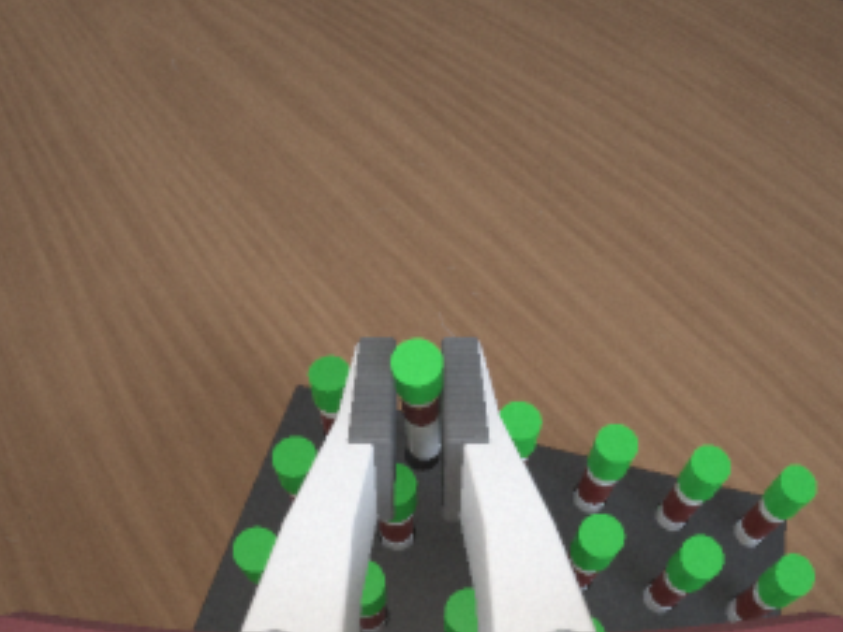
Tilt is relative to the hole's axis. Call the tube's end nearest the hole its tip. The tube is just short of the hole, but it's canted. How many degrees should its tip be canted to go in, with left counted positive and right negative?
+2°
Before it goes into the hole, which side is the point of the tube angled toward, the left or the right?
It's angled toward the right.
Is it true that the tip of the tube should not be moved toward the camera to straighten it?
No
